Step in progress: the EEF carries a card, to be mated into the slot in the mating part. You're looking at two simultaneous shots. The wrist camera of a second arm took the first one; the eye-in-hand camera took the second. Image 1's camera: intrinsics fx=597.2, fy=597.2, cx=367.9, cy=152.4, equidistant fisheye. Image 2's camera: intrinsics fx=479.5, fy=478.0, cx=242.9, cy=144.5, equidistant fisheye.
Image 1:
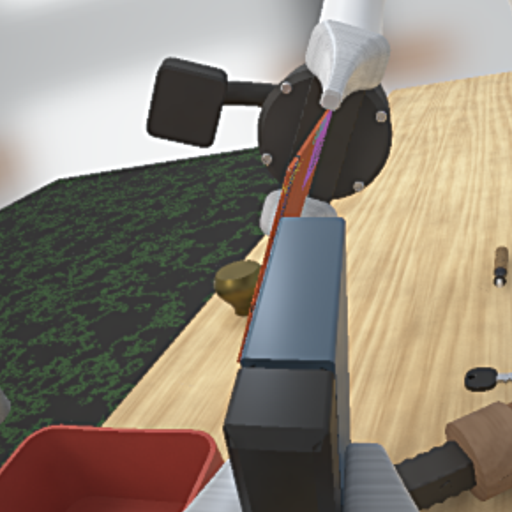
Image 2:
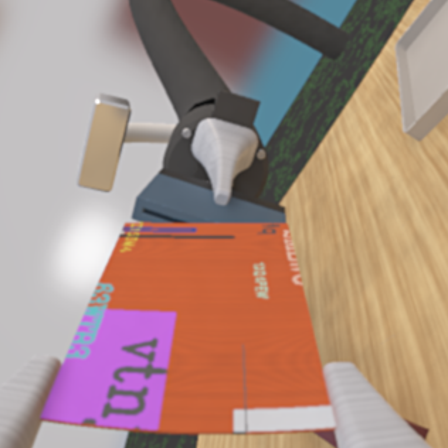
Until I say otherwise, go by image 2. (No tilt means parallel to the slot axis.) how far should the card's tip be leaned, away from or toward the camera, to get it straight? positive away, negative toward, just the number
+3°
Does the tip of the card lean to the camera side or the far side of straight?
It leans to the camera side, by 3°.
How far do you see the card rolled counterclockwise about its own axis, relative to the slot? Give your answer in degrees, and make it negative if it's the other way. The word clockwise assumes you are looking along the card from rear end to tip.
+17
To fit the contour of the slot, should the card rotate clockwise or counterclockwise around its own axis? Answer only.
clockwise
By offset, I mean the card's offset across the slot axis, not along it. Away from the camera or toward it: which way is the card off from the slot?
toward
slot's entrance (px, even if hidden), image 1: (320, 366)
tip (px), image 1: (260, 274)
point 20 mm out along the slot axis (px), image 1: (326, 306)
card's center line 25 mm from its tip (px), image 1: (281, 234)
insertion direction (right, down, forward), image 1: [0.00, 0.35, -0.94]
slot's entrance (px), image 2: (208, 232)
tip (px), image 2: (205, 224)
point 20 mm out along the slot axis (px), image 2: (200, 253)
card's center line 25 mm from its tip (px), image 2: (201, 263)
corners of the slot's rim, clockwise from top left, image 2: (144, 209), (273, 250), (272, 254), (143, 213)
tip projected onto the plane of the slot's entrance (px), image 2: (216, 196)
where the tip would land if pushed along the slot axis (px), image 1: (236, 358)
